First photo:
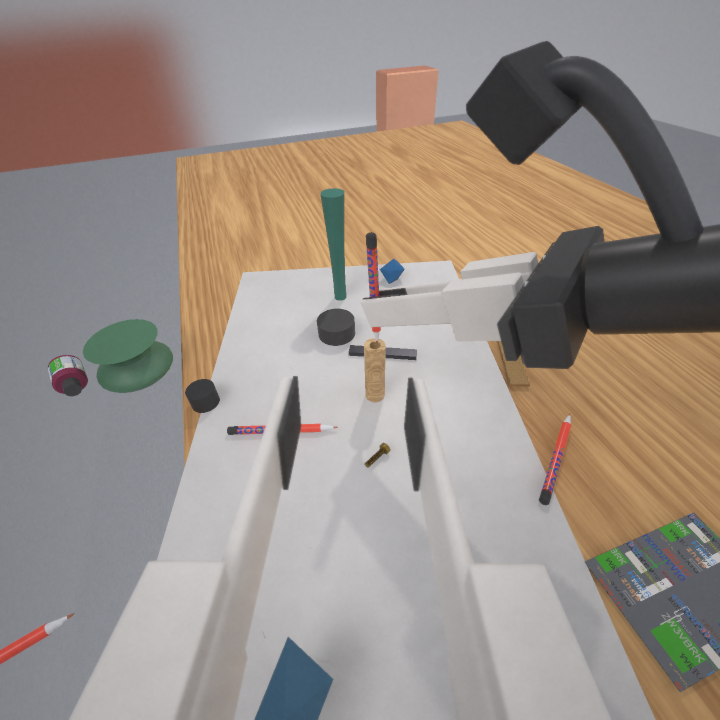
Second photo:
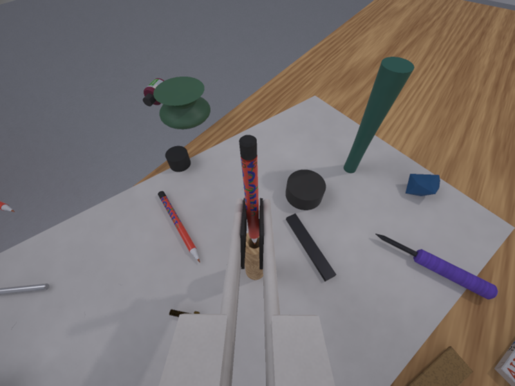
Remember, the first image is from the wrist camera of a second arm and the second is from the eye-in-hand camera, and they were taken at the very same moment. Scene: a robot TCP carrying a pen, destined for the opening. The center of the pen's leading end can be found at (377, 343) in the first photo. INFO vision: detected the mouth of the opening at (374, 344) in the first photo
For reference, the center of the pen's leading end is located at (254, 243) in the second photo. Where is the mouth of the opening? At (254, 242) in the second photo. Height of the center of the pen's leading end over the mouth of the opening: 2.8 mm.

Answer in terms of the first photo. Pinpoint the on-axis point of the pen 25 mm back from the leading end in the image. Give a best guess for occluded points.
(375, 319)
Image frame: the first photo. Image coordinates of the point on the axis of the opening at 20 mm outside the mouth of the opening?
(374, 326)
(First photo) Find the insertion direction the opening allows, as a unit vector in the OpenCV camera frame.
[0.03, 0.72, 0.69]
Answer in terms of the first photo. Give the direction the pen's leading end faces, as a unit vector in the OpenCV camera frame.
[0.07, 0.73, 0.68]
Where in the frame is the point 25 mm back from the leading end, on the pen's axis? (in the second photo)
(253, 226)
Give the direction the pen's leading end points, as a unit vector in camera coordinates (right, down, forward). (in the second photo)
[0.02, 0.62, 0.79]
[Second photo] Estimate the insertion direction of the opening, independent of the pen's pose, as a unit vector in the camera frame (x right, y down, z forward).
[0.00, 0.59, 0.81]
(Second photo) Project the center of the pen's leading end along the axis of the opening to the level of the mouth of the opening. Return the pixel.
(254, 245)
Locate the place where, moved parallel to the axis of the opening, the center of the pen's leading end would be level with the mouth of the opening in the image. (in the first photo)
(377, 345)
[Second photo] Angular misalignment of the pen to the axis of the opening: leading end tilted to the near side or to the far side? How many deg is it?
Near side, 2.2°
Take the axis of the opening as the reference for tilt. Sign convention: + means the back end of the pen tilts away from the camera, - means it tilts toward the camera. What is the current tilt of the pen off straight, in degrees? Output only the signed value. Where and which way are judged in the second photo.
+2.2
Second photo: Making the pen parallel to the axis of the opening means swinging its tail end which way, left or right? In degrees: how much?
Right, 1.0°
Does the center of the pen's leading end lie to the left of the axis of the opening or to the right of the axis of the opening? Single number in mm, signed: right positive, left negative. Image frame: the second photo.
0.1
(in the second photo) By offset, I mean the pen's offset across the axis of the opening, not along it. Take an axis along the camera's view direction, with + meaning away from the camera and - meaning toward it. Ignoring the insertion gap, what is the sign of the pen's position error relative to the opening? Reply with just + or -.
-
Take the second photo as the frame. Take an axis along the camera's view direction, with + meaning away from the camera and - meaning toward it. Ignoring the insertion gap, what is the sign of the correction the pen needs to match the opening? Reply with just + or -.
+
